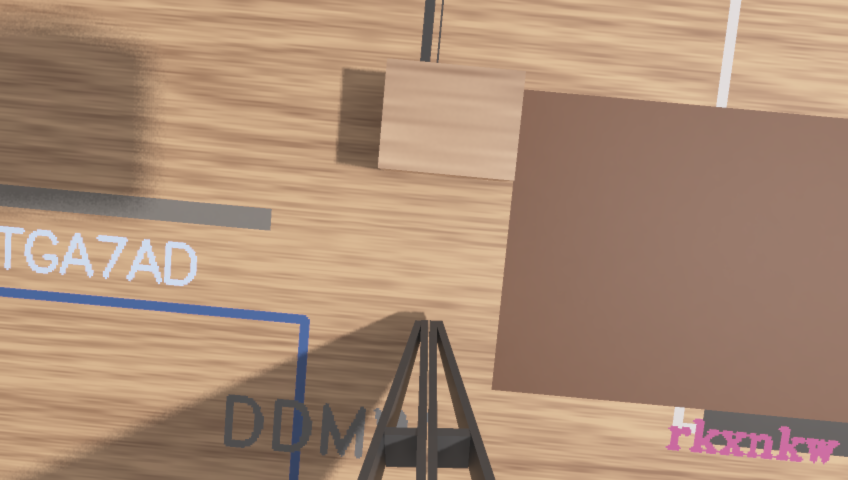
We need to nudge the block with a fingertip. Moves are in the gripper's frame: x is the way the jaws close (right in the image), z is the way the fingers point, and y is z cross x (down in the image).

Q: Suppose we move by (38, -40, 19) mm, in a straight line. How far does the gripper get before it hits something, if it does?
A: All the way
